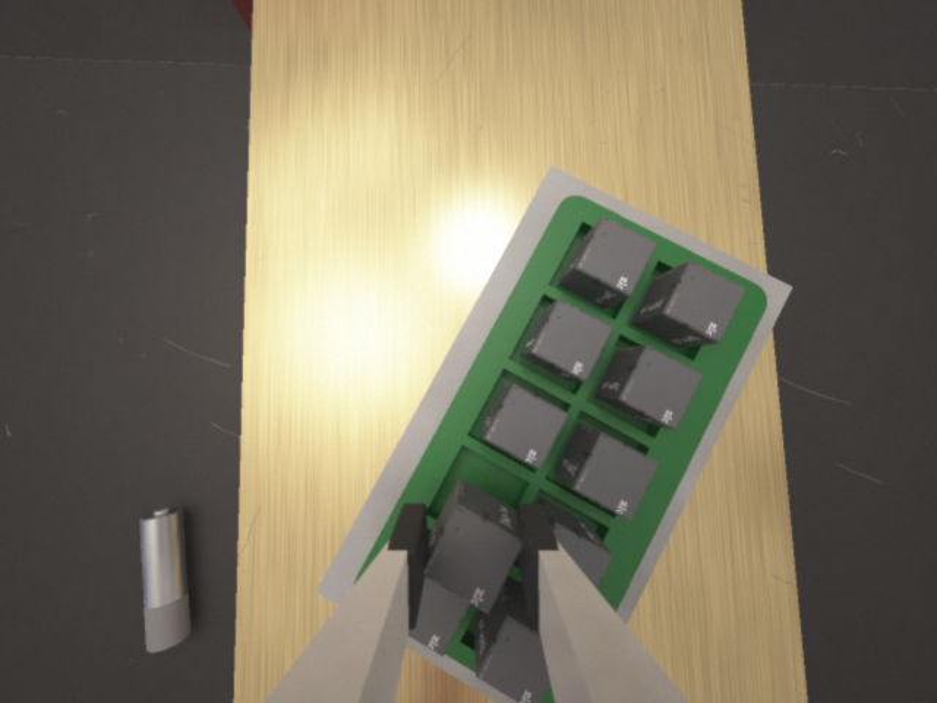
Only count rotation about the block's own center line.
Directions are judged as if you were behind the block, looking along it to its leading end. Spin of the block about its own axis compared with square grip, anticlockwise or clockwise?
clockwise
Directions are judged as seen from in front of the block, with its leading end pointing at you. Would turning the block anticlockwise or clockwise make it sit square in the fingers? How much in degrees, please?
clockwise, 29°
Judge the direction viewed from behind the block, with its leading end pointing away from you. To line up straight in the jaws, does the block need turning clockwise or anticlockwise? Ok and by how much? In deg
anticlockwise, 29°
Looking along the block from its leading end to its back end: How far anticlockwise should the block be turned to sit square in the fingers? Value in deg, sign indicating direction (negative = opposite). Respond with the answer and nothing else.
-29
